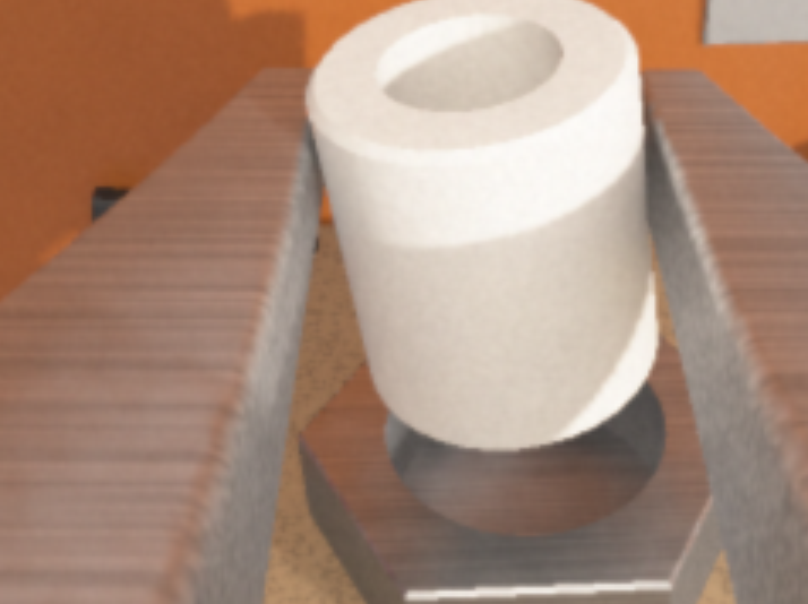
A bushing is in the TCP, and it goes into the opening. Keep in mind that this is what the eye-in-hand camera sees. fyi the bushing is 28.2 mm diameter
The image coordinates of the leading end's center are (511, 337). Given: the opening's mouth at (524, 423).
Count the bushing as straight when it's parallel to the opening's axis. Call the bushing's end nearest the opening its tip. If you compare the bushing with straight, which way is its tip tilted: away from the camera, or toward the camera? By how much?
Away from the camera, 2 degrees
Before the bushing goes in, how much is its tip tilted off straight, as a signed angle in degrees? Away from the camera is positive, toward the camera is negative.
+2°
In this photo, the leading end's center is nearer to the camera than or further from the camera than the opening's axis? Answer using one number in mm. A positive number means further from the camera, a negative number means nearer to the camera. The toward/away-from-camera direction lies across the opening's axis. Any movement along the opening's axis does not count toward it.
-0.2
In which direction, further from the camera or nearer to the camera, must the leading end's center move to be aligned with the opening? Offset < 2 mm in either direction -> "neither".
neither
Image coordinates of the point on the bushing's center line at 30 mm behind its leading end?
(471, 77)
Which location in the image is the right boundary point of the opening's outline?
(665, 419)
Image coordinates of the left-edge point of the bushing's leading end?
(370, 350)
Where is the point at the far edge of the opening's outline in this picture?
(521, 331)
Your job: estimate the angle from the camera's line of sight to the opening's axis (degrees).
45 deg
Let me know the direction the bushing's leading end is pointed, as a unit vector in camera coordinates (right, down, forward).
[0.14, 0.84, 0.52]
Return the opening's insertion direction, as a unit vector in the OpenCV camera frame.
[0.05, 0.87, 0.49]
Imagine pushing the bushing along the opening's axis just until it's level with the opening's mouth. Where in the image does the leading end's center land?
(515, 424)
